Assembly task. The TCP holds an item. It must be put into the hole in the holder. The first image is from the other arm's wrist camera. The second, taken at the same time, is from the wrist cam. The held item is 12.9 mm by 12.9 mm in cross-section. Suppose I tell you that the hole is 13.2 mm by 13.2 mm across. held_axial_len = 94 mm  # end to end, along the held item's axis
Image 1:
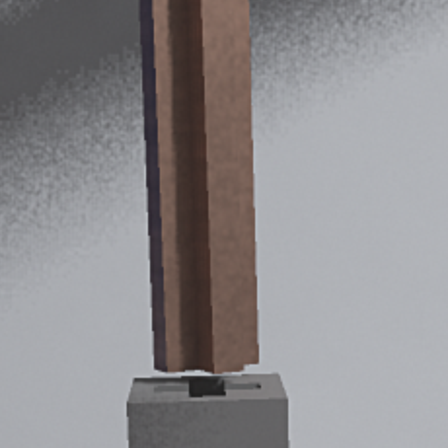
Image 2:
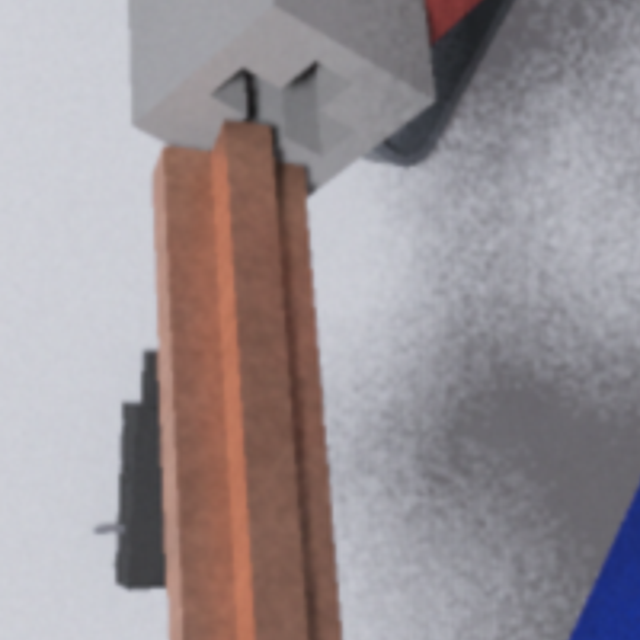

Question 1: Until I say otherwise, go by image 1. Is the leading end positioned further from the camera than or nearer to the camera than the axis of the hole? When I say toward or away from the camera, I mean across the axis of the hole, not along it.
Further
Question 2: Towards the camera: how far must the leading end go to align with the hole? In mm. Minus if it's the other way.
7
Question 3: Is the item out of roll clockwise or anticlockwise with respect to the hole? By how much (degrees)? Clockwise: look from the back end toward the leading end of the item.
25.3° anticlockwise
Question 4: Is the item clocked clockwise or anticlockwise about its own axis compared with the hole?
Anticlockwise
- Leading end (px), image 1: (206, 366)
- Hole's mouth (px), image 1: (206, 387)
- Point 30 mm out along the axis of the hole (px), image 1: (198, 139)
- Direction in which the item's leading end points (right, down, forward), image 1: [0.03, 0.99, 0.16]
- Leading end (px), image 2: (228, 170)
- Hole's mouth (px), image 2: (283, 113)
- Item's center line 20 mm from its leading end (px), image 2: (238, 353)
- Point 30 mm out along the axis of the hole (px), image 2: (304, 396)
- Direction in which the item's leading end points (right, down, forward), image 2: [-0.06, -0.85, 0.53]
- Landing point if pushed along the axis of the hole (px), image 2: (227, 157)
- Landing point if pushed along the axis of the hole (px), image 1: (207, 377)
